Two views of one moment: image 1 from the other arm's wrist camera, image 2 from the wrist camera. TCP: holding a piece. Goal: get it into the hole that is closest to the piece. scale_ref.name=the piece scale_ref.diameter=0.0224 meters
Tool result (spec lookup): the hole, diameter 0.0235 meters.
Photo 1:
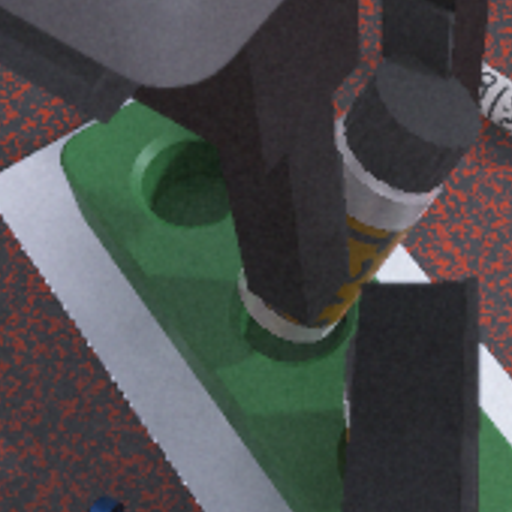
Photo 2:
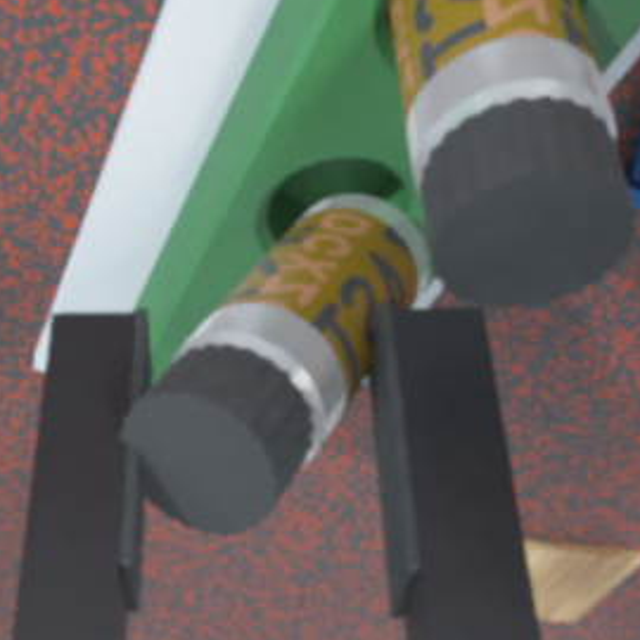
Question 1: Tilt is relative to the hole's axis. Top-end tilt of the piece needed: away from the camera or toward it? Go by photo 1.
The top end needs tilting 7° toward the camera.
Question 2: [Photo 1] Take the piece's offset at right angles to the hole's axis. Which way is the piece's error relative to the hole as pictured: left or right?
Left
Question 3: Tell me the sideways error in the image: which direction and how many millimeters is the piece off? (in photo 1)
Left, 1 mm
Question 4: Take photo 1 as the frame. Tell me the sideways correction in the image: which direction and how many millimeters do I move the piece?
Right, 1 mm
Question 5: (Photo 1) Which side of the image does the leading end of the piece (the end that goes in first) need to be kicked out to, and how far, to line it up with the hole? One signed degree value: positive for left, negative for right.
-30°
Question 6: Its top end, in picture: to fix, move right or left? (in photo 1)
left
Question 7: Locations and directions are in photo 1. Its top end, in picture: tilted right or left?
right
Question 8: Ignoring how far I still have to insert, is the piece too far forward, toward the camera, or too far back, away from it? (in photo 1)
It's too far forward.
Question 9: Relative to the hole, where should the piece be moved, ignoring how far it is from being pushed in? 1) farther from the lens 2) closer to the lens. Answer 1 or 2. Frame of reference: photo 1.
1
